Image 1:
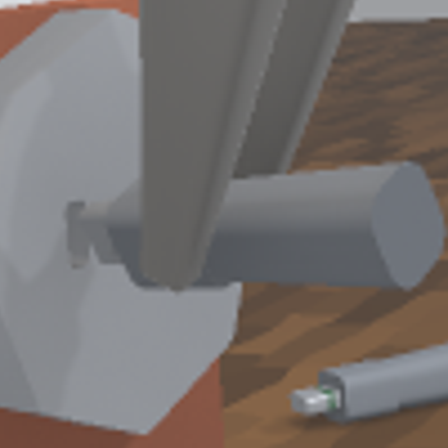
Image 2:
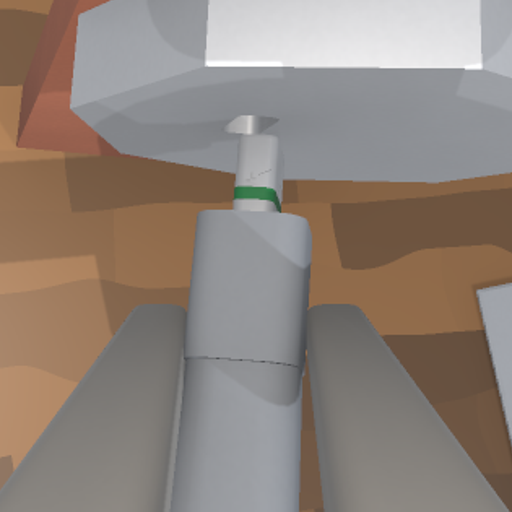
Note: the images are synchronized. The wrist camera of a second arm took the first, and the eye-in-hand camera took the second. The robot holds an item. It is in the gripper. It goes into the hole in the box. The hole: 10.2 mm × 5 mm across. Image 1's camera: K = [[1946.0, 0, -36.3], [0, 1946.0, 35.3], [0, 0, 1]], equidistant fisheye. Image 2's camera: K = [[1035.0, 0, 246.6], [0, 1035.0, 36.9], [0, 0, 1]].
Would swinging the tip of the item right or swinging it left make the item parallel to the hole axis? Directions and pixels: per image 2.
Left

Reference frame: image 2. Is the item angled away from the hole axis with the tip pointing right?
Yes

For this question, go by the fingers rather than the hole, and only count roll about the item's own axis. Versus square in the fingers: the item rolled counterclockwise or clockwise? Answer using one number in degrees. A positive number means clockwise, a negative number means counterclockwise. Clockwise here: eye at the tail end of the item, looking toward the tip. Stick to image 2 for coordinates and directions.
-7

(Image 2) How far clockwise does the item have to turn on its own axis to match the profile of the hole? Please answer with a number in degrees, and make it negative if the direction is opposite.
24

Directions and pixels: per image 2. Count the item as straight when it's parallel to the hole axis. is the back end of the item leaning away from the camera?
no

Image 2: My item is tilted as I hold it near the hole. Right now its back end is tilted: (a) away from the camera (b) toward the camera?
b
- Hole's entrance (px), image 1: [78, 234]
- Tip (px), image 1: [97, 233]
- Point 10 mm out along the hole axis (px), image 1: [128, 238]
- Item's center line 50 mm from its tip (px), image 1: [360, 226]
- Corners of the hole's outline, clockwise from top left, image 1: [64, 204], [85, 198], [91, 263], [69, 270]
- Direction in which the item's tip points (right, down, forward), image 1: [-0.66, 0.09, 0.75]
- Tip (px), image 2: [262, 146]
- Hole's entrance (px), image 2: [249, 125]
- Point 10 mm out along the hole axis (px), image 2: [246, 208]
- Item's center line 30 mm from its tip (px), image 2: [241, 412]
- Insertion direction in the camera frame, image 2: [0.04, -0.95, 0.30]
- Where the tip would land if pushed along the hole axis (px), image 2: [263, 126]
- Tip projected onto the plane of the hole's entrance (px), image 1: [85, 232]
